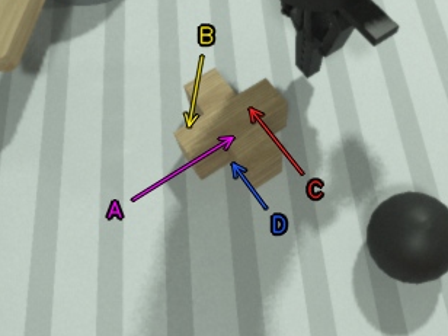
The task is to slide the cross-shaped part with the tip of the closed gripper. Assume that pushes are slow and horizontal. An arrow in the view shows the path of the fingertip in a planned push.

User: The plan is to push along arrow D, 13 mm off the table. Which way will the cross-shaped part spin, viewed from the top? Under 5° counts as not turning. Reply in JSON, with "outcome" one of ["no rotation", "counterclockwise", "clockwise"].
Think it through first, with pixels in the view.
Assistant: The push goes from (265, 208) to (233, 164).
In the view, it goes mostly up.
The center of mass is at (233, 129).
The push's line passes left of the center of mass.
Pushing up, left of the center of mass, turns it clockwise.
Answer: {"outcome": "clockwise"}
